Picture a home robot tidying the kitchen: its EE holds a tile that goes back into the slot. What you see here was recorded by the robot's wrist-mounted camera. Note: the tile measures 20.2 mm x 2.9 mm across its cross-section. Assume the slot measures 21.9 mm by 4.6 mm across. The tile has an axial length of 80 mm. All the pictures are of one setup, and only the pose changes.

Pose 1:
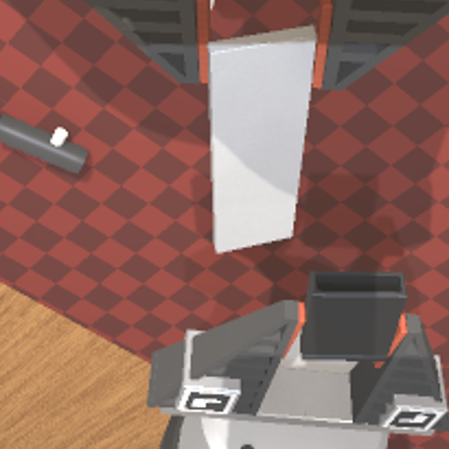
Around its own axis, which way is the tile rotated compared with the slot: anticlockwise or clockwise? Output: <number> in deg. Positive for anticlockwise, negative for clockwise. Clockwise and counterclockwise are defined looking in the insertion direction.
15
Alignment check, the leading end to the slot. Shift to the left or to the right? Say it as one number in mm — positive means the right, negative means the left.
28
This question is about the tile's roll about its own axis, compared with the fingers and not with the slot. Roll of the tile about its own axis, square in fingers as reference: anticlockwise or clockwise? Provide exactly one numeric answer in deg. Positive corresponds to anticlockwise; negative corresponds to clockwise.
16
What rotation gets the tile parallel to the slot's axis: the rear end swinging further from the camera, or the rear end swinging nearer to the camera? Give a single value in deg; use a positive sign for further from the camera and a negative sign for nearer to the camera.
6

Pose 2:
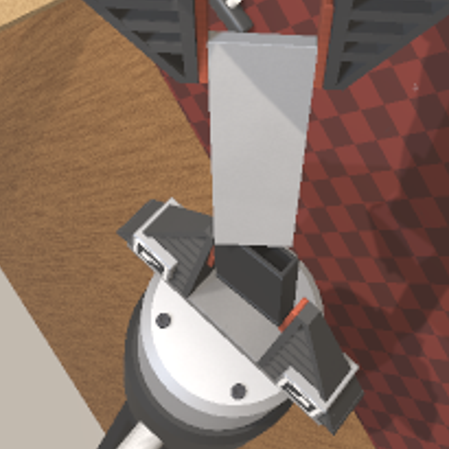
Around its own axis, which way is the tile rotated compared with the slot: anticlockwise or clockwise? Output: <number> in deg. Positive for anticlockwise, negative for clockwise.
38
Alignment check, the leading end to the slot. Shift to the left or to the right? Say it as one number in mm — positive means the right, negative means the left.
0
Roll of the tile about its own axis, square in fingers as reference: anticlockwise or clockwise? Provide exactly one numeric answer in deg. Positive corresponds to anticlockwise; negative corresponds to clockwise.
0
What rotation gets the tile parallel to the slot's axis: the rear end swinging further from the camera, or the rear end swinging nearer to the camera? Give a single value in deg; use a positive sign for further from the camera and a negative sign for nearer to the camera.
-2

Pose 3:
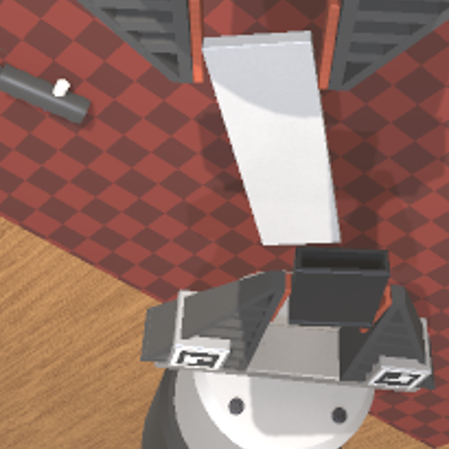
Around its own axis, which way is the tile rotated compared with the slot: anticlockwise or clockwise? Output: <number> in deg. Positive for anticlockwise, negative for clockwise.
0
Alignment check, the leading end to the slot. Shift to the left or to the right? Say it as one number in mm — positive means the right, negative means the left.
12
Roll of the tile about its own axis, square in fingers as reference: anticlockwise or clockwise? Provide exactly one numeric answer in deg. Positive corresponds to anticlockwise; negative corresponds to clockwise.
0
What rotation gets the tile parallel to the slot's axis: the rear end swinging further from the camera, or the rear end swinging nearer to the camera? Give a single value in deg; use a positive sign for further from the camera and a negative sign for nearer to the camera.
2

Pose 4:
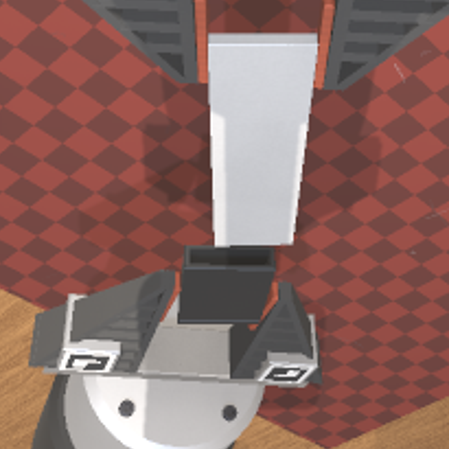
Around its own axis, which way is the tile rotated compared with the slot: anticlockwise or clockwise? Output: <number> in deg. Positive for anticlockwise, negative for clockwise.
-1
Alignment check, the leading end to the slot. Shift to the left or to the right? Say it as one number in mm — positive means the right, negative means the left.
-5
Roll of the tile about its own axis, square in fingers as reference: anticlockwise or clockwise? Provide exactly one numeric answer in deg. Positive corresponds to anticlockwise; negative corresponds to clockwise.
4
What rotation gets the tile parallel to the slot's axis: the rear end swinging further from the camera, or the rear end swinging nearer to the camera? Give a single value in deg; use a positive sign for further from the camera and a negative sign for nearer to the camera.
2

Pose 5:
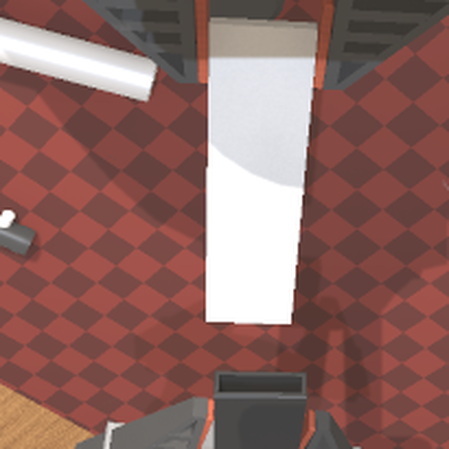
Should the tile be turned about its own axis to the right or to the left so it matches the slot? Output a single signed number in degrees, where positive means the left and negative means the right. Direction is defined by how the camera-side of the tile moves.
-1
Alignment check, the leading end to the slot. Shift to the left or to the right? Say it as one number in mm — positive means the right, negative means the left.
4
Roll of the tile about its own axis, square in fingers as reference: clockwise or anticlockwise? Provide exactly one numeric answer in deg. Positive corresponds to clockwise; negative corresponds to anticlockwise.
0
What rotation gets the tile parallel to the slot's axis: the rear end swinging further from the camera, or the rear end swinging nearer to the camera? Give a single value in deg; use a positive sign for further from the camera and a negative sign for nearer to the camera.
-10

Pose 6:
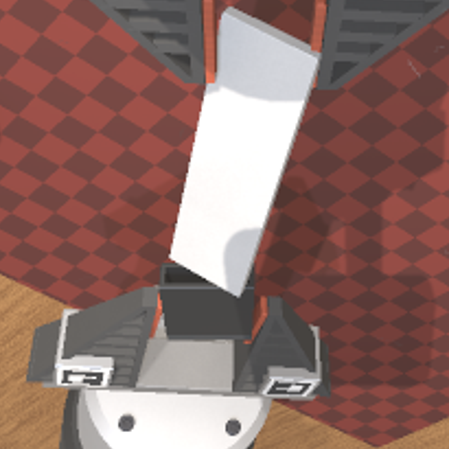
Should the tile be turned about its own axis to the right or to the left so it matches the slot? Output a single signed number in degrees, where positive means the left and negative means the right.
-29
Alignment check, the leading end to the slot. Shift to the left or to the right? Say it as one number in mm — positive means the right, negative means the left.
0
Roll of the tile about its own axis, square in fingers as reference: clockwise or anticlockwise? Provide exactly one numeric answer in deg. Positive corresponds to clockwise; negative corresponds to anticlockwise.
26
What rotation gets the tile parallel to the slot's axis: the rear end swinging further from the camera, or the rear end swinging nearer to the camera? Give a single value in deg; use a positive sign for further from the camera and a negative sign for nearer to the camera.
-8

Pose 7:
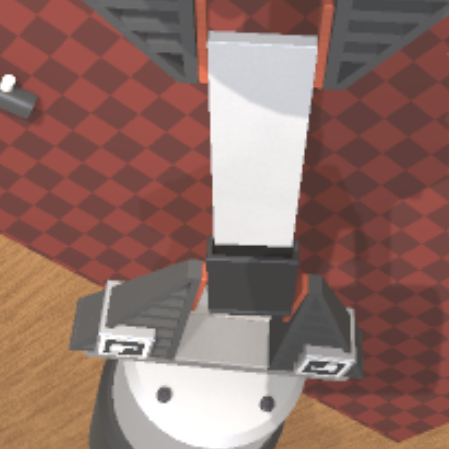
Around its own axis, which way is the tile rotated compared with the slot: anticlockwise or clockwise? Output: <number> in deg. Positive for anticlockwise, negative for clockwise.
0
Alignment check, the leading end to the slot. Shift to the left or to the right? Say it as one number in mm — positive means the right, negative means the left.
0
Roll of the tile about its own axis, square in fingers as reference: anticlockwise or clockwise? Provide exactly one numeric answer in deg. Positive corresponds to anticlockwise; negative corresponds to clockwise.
0
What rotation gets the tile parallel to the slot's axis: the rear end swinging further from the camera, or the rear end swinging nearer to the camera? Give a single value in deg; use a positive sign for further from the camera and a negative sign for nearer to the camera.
0

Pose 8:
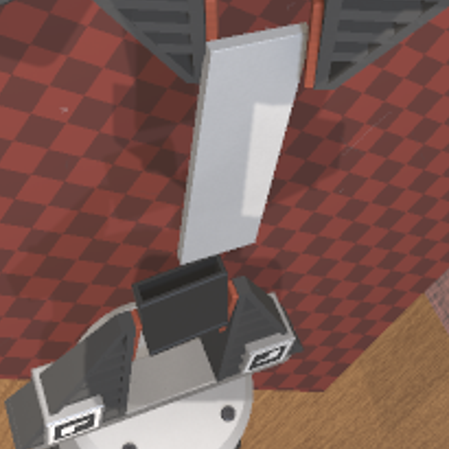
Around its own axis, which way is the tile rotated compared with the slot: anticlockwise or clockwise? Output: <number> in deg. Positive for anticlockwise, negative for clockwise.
-1
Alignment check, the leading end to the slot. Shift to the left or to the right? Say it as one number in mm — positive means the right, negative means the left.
-10
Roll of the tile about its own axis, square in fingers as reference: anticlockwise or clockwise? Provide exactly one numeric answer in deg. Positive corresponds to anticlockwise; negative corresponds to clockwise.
24
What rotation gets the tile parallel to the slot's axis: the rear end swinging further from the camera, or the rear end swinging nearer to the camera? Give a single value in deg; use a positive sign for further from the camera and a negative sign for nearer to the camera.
-2
